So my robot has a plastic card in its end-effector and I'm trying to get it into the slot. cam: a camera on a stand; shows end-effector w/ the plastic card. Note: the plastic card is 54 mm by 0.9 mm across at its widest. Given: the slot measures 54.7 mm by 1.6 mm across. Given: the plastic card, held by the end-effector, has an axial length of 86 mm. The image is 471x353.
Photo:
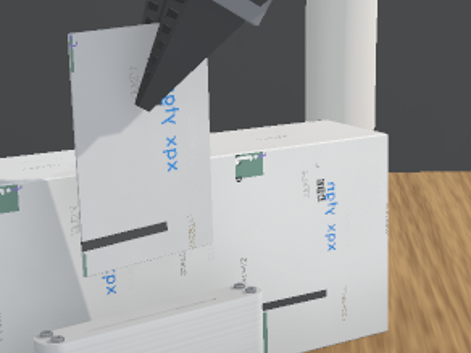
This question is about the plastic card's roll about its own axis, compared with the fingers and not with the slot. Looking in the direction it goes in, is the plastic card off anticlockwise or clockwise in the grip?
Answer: anticlockwise
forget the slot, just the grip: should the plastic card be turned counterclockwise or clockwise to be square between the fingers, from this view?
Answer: clockwise
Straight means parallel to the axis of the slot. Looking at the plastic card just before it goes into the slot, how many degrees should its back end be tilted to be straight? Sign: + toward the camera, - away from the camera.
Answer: -5°
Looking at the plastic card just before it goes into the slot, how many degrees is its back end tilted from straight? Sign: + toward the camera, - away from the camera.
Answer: +5°
